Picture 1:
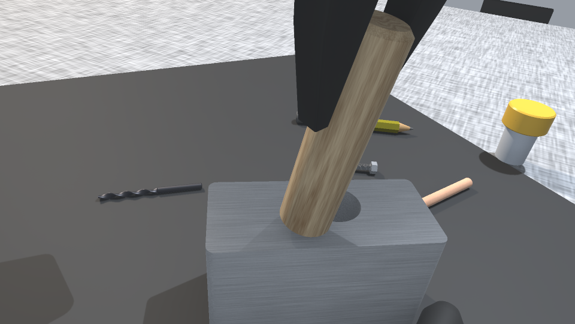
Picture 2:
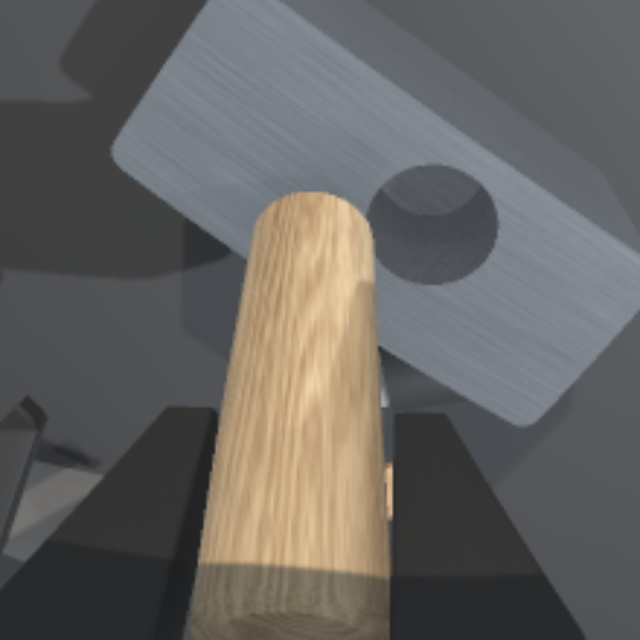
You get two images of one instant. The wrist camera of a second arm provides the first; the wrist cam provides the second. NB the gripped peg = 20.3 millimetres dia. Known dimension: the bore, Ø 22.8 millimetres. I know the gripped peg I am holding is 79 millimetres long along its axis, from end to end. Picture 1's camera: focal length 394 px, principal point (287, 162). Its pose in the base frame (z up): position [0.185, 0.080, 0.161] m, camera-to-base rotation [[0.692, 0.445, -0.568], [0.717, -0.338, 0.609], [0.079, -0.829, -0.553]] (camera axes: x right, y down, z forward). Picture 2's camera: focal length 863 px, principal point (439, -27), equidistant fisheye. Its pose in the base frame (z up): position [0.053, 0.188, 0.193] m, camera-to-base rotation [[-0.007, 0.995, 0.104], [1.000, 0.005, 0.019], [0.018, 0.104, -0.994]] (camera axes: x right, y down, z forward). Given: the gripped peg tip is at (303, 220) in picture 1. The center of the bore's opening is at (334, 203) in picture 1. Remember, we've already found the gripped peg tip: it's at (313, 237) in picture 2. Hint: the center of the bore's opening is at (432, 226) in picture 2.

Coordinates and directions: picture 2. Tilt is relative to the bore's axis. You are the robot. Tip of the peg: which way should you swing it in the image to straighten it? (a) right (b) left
a

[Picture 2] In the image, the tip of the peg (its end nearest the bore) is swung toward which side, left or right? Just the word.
left

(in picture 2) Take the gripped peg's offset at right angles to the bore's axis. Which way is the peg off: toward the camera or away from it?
Away from the camera, 3.9 mm.

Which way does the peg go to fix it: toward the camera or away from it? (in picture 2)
Toward the camera, 3.9 mm.

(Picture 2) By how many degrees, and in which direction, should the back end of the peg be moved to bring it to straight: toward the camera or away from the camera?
8°, toward the camera

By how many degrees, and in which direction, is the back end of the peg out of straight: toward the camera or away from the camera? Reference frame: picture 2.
8°, away from the camera

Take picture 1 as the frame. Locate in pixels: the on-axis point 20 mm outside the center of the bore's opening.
(341, 164)

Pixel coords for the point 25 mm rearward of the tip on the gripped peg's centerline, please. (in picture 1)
(322, 171)

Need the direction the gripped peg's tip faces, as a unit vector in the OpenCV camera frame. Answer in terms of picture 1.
[-0.24, 0.77, 0.59]

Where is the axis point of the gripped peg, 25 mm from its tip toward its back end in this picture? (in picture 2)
(307, 328)

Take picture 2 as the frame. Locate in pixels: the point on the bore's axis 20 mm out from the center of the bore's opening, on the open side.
(433, 277)

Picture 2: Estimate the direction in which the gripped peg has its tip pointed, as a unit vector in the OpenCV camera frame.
[-0.09, -0.26, 0.96]

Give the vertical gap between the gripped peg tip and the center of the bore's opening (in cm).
0.29

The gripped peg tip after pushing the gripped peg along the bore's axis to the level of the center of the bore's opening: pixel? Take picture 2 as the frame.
(315, 230)

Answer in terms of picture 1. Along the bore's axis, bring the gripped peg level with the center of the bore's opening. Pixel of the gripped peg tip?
(303, 225)
